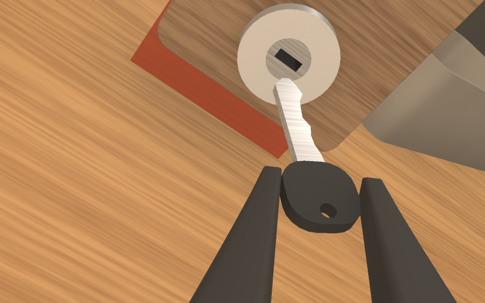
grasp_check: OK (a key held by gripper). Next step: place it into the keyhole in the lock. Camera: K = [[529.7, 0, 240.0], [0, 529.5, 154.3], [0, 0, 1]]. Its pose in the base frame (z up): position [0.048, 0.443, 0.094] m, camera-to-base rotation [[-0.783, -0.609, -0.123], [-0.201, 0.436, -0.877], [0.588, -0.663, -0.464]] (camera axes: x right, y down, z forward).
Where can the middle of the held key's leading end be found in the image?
x=284, y=81
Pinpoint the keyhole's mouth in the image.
x=288, y=60
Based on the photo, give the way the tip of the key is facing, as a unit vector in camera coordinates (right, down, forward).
[-0.15, -0.75, 0.65]
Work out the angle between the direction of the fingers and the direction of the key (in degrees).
25°
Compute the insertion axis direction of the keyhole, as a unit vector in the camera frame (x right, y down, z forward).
[0.07, -0.53, 0.84]
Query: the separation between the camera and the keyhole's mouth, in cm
15.9 cm
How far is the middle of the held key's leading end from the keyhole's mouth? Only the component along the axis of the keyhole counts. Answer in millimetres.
11.3 mm
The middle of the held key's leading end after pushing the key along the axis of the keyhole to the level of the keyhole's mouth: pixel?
x=284, y=65
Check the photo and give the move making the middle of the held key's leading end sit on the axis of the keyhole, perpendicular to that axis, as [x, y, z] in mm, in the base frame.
[0.2, 0.0, 2.1]
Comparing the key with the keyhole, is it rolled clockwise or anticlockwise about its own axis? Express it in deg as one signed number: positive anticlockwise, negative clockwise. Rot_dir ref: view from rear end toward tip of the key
22
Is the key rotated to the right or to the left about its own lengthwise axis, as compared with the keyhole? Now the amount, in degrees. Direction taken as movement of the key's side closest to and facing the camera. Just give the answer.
Left, 22°
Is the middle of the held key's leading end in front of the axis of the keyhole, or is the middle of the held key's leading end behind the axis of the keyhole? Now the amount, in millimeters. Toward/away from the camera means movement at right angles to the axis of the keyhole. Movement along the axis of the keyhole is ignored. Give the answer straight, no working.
Behind, 1.7 mm
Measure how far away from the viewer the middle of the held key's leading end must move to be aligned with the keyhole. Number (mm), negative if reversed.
-1.7
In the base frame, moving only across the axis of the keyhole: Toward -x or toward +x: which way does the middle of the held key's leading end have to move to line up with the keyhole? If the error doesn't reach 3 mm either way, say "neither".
neither
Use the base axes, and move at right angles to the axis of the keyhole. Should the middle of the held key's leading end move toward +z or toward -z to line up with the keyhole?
+z
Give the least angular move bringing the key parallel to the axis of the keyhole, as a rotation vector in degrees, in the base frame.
[6, 1, -20]
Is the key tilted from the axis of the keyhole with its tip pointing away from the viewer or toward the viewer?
Toward
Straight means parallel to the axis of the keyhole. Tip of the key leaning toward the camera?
Yes
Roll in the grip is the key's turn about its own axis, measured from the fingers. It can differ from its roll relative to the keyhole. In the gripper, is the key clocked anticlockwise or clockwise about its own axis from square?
Clockwise
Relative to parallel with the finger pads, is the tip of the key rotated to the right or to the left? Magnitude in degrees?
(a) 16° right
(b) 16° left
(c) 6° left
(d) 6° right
b
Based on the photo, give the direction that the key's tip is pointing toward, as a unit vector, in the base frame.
[0.49, -0.86, 0.11]
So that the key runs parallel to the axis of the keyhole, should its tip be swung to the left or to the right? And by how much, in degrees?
Right, 11°
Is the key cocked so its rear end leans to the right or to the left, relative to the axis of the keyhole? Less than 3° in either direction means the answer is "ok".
Right
